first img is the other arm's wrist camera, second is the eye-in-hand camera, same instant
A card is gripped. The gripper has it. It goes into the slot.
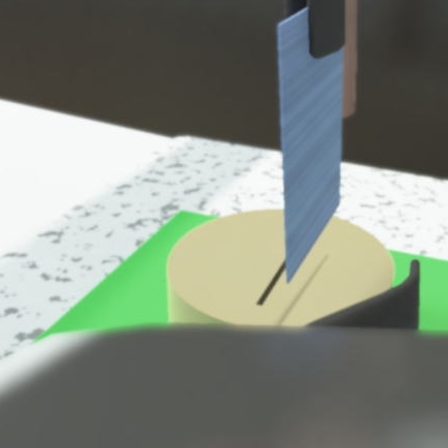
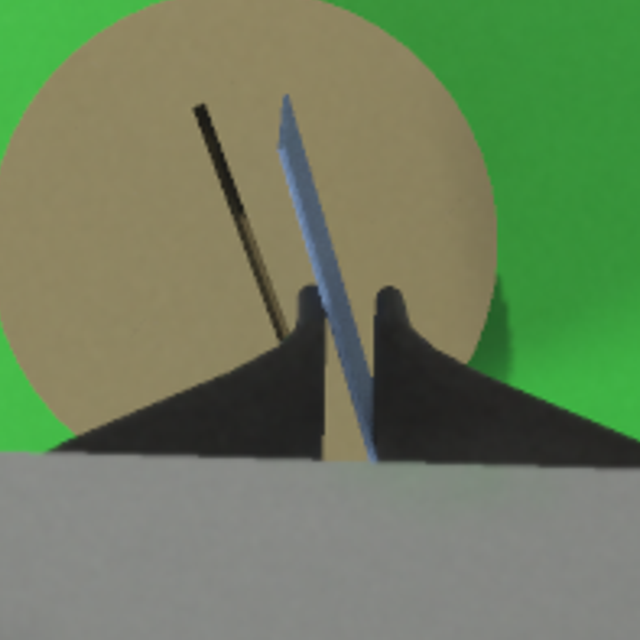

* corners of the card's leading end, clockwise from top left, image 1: (337,206), (339,206), (290,281), (287,281)
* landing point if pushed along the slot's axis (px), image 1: (313,274)
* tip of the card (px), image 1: (316,240)
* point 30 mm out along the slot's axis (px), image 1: (288,194)
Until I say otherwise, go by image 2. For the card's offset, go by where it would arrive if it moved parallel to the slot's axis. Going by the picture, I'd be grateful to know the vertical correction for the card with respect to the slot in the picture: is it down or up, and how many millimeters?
Down, 1.3 mm
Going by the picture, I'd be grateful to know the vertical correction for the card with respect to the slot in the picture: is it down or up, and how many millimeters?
Down, 1.3 mm
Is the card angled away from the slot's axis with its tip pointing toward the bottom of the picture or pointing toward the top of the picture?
up
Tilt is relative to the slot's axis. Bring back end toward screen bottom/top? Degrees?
Toward screen top, 5.7°
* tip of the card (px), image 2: (333,257)
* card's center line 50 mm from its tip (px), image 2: (343,324)
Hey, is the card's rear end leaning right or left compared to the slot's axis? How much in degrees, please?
left, 0.7°
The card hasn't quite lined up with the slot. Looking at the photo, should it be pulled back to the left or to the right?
It should be pulled back to the left.
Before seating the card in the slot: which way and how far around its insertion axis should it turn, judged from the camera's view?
counterclockwise 4.0°
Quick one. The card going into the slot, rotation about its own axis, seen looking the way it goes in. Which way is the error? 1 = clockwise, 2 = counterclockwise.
1
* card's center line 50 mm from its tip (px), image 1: (315,114)
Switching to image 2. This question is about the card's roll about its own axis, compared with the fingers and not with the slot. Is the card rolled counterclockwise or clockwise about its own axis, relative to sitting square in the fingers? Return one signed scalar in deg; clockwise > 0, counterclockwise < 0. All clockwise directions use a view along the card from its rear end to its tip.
-17.5
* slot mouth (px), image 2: (255,258)
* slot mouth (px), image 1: (284,264)
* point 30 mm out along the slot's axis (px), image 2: (252,272)
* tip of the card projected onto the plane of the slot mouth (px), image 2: (329,250)
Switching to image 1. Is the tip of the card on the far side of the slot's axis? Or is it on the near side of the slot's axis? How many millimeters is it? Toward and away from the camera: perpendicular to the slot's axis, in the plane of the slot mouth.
near side, 6.4 mm
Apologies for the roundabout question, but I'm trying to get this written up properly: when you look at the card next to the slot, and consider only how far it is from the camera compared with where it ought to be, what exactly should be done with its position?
Move it farther from the camera
